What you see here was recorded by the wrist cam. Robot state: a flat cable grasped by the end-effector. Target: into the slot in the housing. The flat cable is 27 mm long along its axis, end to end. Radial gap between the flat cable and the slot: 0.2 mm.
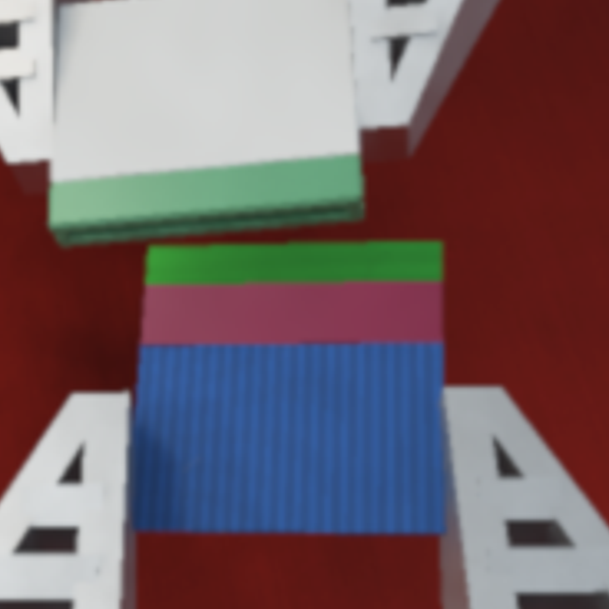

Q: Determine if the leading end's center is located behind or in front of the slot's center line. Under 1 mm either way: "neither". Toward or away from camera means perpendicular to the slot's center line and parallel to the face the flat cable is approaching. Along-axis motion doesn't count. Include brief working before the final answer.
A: Leading end at [292, 245], slot at [205, 224]
Gap along the axis ≈ 5.3 mm
Pushed straight in, it lands at [291, 196]
Its miss has a component of 26.5 px toward the viewer
Scale that way ≈ 5.46 px/mm
Offset = 26.5 / 5.46 = 4.9 mm
Final answer: in front
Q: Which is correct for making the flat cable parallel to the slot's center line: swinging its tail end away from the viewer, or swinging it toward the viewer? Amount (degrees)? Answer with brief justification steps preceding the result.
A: Leading end at [292, 245]
20 mm back along its center line: [286, 451]
If it were straight, that would be at [299, 450]
The difference has a component of 0.9 px away from the viewer
At about 4.07 px/mm, that's 0.9 / 4.07 = 0.2 mm
Its tail end leans asin(0.2 / 20) = 1° that way, so its leading end points toward the viewer
Final answer: toward, 1°
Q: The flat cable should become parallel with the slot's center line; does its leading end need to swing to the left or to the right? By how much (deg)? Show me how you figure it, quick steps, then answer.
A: Leading end at [292, 245]
20 mm back along its center line: [286, 451]
If it were straight, that would be at [299, 450]
The difference has a component of 13.5 px to the left
At about 11.67 px/mm, that's 13.5 / 11.67 = 1.2 mm
Its tail end leans asin(1.2 / 20) = 3° that way, so its leading end points to the right
Final answer: left, 3°
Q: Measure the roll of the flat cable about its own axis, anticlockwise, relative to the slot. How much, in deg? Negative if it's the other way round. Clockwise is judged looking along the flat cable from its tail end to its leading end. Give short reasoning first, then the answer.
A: Across its leading end, its midline runs from [154, 248] to [435, 242]
Matched to the slot, that would run from [155, 250] to [435, 241]
So it's rolled about 1° clockwise
Final answer: -1
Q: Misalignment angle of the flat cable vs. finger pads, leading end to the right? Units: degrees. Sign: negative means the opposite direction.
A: 3
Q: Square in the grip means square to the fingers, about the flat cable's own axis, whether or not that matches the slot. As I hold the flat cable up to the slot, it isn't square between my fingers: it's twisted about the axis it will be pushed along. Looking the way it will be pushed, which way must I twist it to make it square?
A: Clockwise
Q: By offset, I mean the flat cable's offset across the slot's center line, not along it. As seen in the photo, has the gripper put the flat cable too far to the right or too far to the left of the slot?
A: It has put it too far to the right.
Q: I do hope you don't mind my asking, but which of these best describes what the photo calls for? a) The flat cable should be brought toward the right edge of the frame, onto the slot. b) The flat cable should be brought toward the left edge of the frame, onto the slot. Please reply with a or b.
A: b
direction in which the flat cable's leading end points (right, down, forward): [0.05, -0.93, 0.38]
